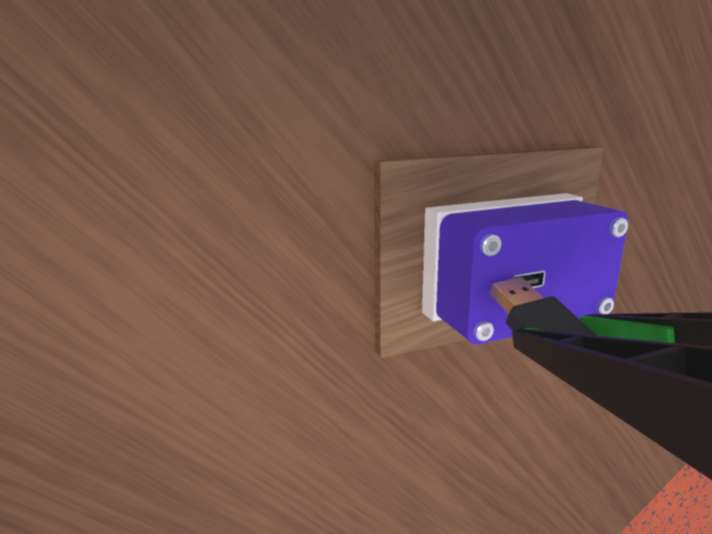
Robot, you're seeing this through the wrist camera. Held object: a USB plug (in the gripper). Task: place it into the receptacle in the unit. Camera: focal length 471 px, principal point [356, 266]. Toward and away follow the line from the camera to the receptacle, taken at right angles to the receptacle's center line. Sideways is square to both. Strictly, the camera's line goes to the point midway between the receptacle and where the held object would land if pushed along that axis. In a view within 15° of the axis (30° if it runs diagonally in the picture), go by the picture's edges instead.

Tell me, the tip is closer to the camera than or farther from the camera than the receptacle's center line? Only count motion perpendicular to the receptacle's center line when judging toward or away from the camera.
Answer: Closer
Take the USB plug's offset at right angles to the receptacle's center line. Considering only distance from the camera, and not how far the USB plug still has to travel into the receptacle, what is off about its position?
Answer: It is too close to the camera
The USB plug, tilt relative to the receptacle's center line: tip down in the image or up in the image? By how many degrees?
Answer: Up, 14°
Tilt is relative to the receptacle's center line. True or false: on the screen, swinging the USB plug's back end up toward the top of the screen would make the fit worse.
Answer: False
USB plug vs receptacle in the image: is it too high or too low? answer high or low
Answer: low
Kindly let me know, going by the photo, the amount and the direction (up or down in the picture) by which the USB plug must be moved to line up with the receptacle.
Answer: Up, 4.7 mm
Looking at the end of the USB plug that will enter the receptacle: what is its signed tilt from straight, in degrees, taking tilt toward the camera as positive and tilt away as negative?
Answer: 14°
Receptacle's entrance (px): [528, 281]
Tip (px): [505, 284]
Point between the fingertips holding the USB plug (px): [554, 330]
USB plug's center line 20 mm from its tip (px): [547, 326]
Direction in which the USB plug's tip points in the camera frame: [-0.41, -0.60, 0.69]
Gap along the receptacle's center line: 1.3 mm
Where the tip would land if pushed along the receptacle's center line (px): [502, 283]
